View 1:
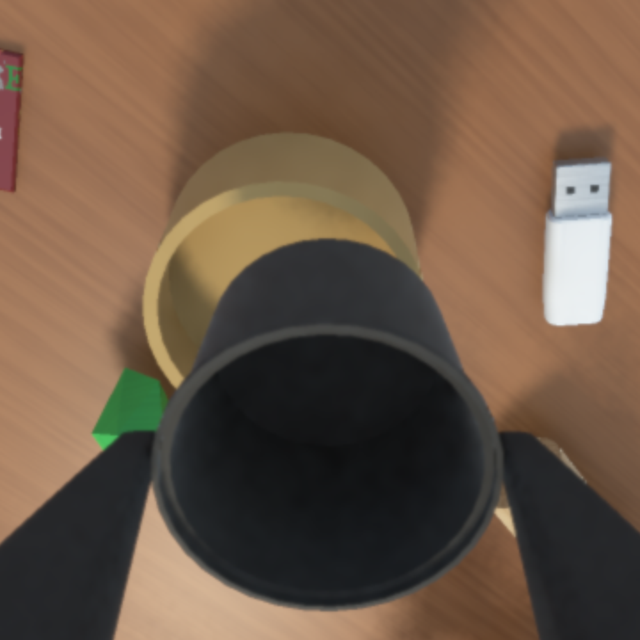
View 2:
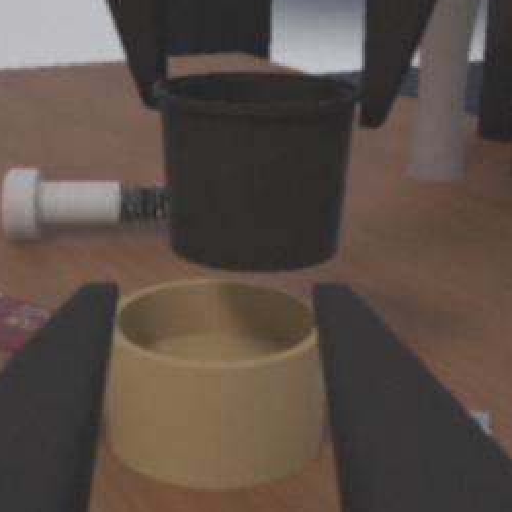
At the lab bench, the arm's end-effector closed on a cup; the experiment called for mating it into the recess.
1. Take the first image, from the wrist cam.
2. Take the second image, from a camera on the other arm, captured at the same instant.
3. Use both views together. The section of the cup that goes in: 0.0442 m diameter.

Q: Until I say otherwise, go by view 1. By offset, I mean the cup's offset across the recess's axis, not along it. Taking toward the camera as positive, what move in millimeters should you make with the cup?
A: -4.7 mm
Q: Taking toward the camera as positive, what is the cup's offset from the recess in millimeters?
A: 4.7 mm
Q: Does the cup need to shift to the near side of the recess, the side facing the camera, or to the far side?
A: far
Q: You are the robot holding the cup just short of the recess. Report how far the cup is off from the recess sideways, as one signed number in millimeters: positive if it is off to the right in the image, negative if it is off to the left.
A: +8.6 mm
